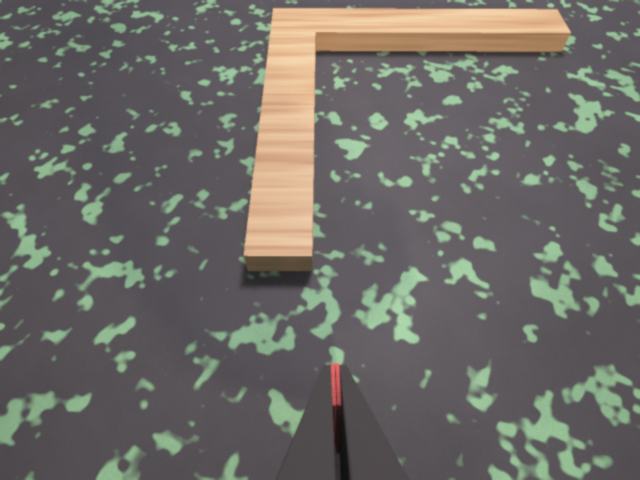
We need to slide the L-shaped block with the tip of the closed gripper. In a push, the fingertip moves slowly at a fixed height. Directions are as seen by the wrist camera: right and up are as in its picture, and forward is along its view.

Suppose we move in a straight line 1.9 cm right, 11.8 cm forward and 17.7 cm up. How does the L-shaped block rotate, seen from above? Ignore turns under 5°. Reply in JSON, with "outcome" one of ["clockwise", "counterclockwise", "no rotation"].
{"outcome": "no rotation"}
